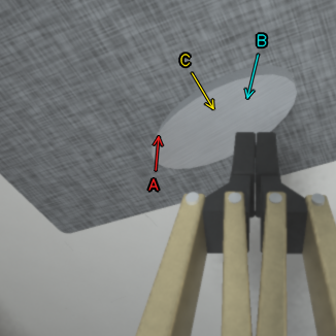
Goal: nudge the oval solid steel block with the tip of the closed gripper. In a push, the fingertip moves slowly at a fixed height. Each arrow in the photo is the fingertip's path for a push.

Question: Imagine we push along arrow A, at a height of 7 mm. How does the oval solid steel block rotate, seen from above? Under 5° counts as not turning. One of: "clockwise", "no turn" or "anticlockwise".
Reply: clockwise
